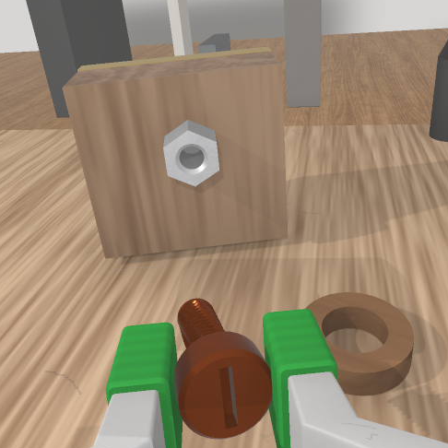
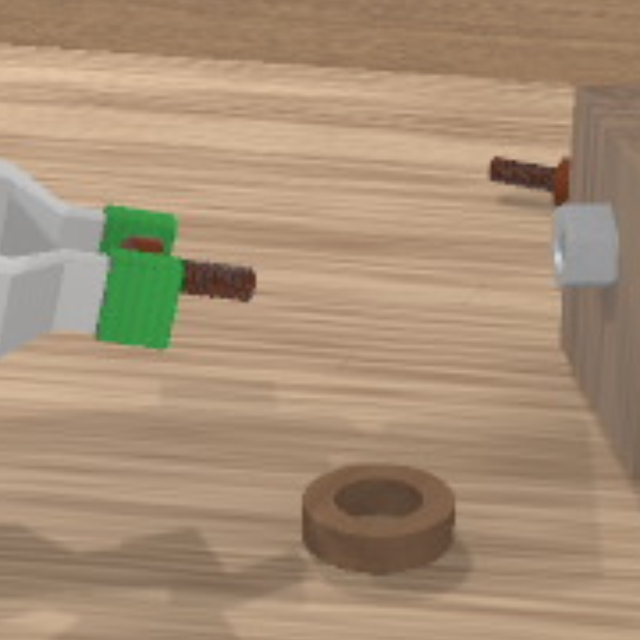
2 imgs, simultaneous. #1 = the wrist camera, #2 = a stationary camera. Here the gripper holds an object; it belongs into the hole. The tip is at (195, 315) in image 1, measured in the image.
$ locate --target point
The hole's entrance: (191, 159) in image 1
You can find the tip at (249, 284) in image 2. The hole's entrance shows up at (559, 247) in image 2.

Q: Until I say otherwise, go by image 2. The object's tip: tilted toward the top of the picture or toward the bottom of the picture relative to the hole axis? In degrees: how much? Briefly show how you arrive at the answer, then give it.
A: Tip at (249, 284)
10 mm back along its center line: (206, 279)
If it were straight, that would be at (203, 286)
The difference has a component of 6.9 px toward the top of the picture
At about 4.55 px/mm, that's 6.9 / 4.55 = 1.5 mm
Its tail end leans asin(1.5 / 10) = 9° that way, so its tip points toward the bottom of the picture
=> 9 deg down

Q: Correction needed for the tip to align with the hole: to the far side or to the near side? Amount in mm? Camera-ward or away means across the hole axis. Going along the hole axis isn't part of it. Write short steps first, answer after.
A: Image 2: tip at (249, 284), hole at (559, 247)
Image 1: tip at (195, 315), hole at (191, 159)
Let g be the gap along the axis, d the offset away from image 2's camera, and s the offset downward in image 2
s ≈ 5.8 mm
In image 2 it looks 68.8 mm out along the axis: 0.97 g + 0.22 d = 68.8
In image 1 it looks 0.2 mm across the axis (right is positive): -0.88 d + 0.48 s = 0.2
Solving: g = 70.3 mm, d = 2.9 mm
=> 2.9 mm to the near side

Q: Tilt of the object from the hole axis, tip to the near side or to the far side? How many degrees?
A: 16 deg to the far side
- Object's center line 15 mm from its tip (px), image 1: (210, 351)
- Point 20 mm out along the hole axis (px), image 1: (192, 184)
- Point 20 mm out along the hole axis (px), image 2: (472, 250)
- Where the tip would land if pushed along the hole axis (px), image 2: (557, 273)
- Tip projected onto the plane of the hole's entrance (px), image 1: (192, 176)

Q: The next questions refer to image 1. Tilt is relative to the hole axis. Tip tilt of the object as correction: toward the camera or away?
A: As correction, the tip should be tilted 15° toward the camera.

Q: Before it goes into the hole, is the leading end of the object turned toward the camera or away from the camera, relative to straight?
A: away
